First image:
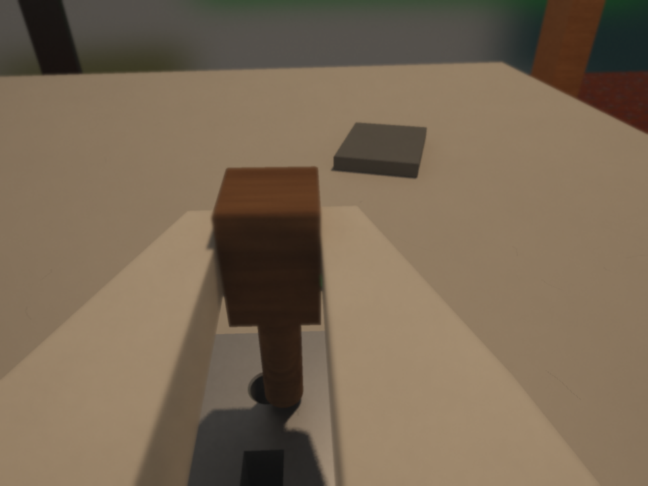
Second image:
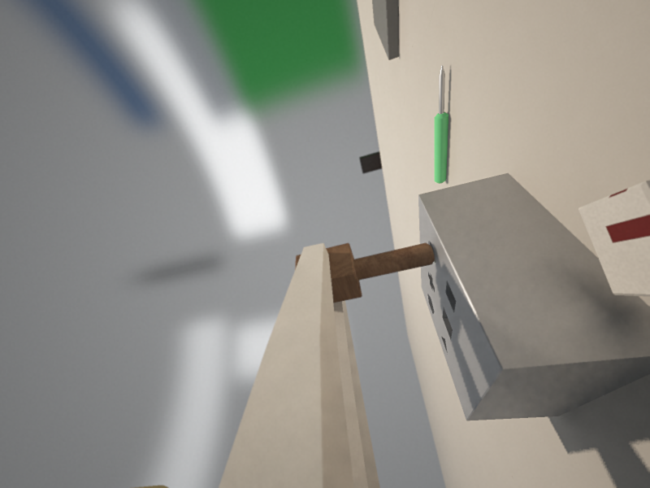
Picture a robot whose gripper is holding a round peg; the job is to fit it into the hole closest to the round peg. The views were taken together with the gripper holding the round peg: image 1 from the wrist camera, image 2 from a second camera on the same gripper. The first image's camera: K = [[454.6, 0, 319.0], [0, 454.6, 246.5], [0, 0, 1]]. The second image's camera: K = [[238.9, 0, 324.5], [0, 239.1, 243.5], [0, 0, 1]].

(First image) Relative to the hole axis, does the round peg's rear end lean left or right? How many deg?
0 degrees

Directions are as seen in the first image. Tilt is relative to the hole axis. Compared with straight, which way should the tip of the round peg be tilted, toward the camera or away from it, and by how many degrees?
Toward the camera, 3°

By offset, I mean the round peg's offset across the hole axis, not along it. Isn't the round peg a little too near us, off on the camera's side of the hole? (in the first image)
Yes
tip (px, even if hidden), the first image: [284, 394]
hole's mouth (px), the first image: [269, 387]
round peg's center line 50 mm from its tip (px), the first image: [272, 235]
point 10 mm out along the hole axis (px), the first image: [266, 360]
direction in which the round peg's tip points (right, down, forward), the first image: [0.00, 0.81, 0.58]
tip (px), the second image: [431, 253]
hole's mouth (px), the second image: [431, 252]
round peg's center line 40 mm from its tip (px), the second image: [343, 272]
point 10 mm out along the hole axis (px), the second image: [409, 256]
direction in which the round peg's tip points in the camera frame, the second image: [0.96, -0.24, -0.17]
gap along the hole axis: 1.3 mm
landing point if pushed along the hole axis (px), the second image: [434, 252]
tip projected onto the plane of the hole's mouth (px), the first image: [284, 397]
